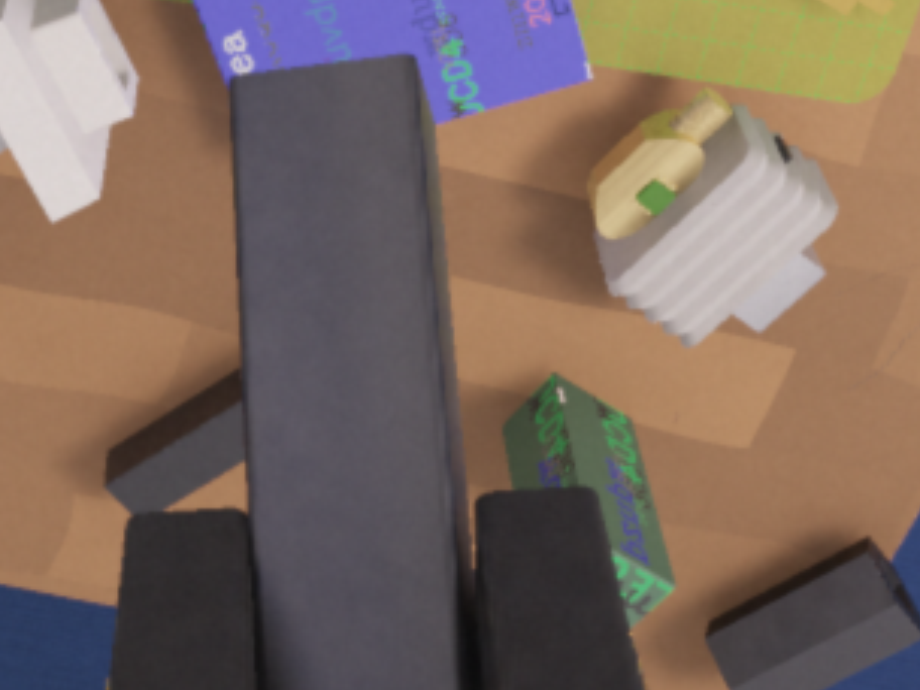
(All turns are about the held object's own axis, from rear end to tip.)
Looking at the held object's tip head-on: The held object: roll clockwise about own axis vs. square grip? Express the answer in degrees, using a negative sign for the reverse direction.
8
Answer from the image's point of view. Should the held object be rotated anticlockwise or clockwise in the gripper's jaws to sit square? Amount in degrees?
clockwise, 8 deg
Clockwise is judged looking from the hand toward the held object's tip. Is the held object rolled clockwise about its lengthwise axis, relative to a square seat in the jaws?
no
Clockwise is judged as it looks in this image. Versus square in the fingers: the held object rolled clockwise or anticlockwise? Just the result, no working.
anticlockwise
